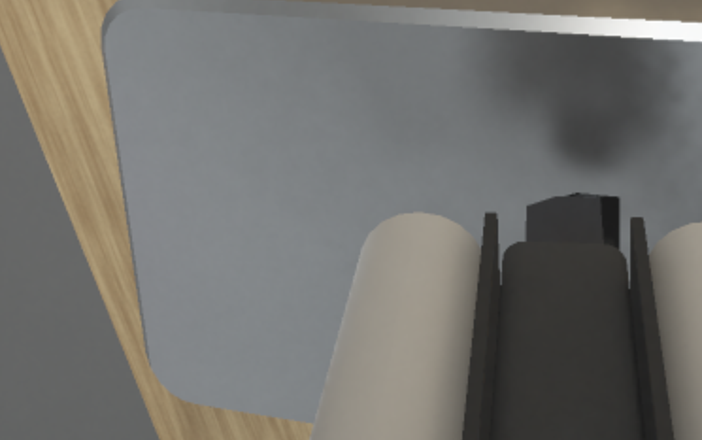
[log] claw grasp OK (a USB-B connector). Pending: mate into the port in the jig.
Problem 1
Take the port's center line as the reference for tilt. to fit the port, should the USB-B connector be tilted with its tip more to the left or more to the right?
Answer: right
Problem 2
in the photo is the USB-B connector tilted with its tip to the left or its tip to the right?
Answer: left
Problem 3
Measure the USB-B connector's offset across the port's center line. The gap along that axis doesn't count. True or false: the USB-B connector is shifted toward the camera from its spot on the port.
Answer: True
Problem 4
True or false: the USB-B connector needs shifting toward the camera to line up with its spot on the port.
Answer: False
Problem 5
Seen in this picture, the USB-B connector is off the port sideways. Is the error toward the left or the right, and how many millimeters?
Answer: Toward the left, 2.0 mm
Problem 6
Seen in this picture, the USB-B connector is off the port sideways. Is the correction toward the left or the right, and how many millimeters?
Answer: Toward the right, 2.0 mm
